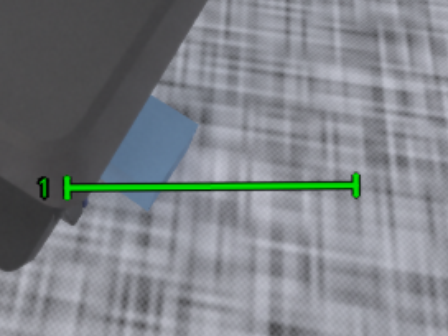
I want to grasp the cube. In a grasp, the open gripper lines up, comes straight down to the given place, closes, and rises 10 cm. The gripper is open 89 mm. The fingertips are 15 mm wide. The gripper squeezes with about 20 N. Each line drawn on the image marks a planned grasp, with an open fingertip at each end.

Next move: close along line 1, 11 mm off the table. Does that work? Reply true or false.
false
